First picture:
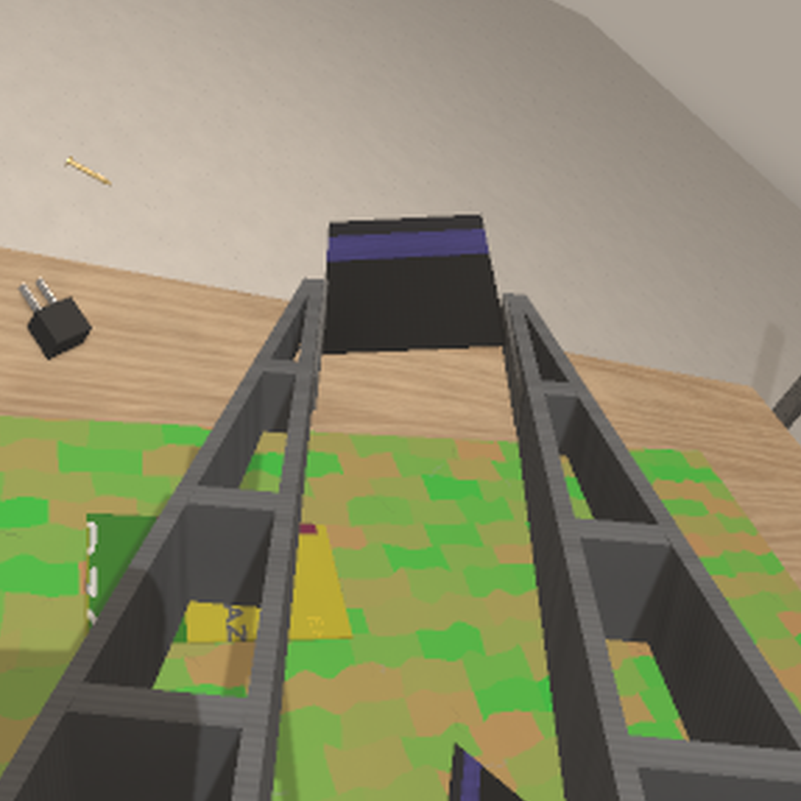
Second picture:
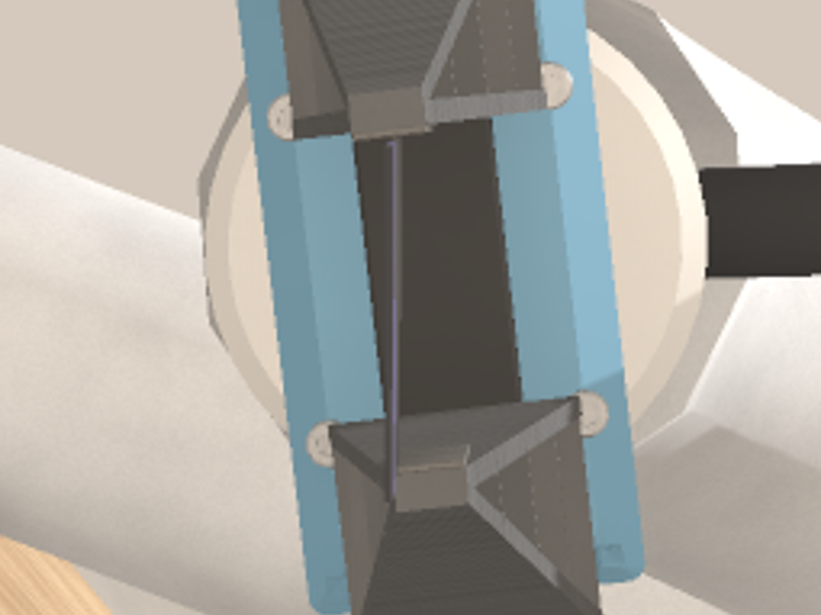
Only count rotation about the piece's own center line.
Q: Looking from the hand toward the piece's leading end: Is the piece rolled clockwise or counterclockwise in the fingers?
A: counterclockwise
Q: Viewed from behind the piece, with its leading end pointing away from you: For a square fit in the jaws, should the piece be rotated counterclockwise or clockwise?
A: clockwise
